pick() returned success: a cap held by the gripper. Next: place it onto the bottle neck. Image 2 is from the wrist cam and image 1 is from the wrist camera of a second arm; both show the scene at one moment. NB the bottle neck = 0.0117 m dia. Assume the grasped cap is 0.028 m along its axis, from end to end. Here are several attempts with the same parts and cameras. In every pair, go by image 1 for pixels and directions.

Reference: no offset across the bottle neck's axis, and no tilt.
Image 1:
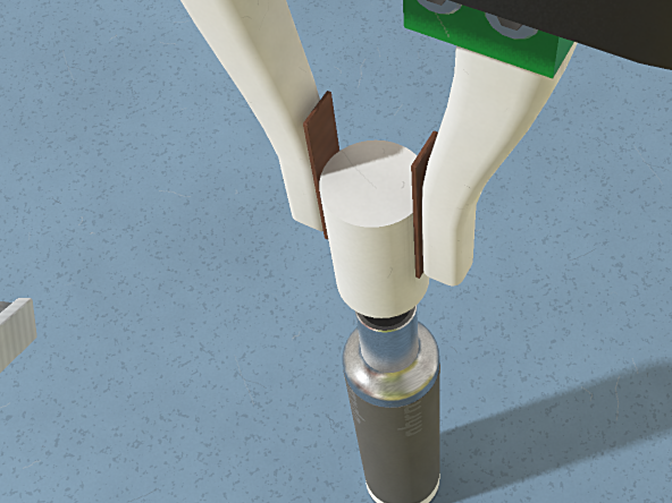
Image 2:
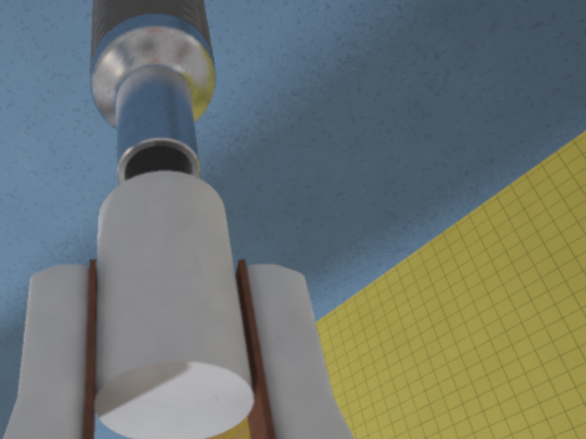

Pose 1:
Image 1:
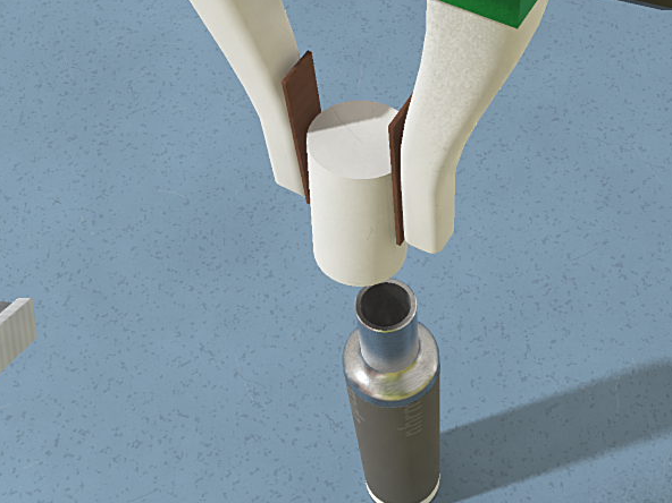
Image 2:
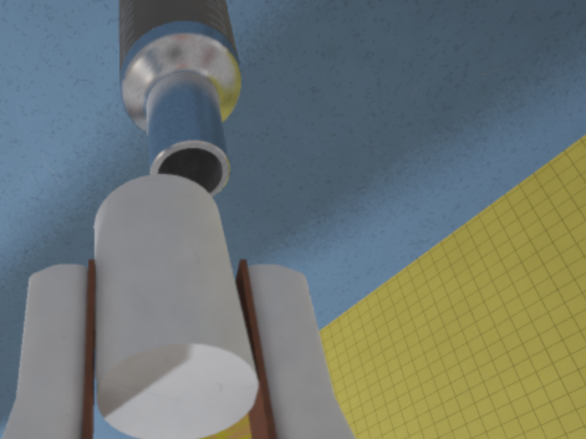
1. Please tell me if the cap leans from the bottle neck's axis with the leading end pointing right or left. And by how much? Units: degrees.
5° left
